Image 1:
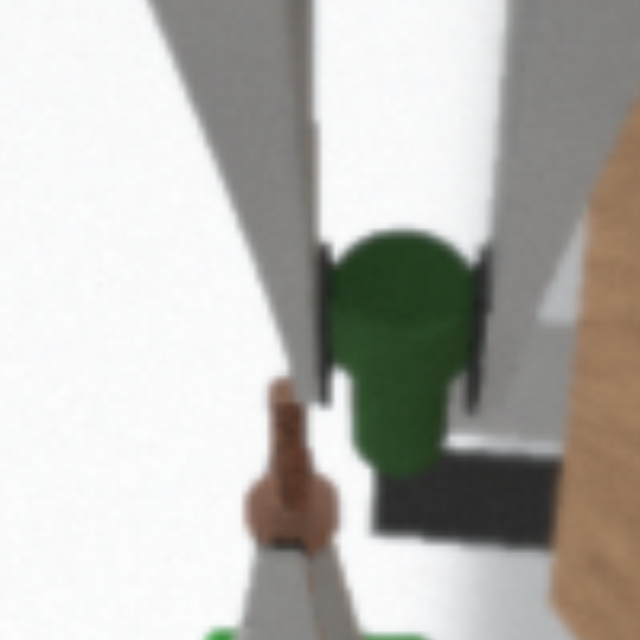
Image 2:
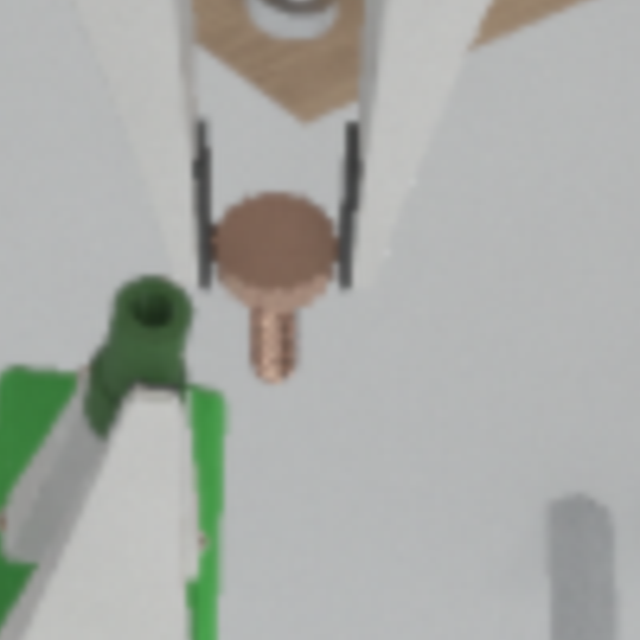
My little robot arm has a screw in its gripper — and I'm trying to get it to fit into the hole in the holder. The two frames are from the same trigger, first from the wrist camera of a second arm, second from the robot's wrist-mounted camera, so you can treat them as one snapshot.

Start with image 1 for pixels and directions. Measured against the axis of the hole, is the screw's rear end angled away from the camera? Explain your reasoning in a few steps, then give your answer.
Leading end at (288, 387)
20 mm back along its center line: (292, 508)
If it were straight, that would be at (295, 484)
The difference has a component of 25.6 px toward the camera
At about 7.13 px/mm, that's 25.6 / 7.13 = 3.6 mm
Its rear end leans asin(3.6 / 20) = 10° that way, so its leading end points away from the camera
=> no
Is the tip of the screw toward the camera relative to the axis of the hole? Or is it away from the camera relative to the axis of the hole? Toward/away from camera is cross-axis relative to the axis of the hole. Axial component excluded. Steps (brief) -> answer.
Image 1: leading end at (288, 387), hole at (398, 434)
Image 2: leading end at (273, 364), hole at (153, 309)
Let g be the gap along the axis, d the offset away from image 1's camera, and s the offset to the right in image 1
s ≈ -11.2 mm
In image 1 it looks -4.7 mm out along the axis: 0.56 g - 0.83 d - 0.06 s = -4.7
In image 2 it looks 13.8 mm across the axis (right is positive): 1.0 d - 0.05 s = 13.8
Solving: g = 10.0 mm, d = 13.2 mm
=> away
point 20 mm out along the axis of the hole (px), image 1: (394, 535)
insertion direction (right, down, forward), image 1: [-0.03, -0.47, -0.88]
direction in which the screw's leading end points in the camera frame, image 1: [-0.01, -0.62, -0.78]
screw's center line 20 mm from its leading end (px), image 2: (275, 254)
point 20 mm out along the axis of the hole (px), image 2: (176, 204)
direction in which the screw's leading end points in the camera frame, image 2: [0.04, 0.48, 0.88]
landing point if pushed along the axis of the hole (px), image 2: (256, 411)
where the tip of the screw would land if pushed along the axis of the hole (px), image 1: (283, 330)
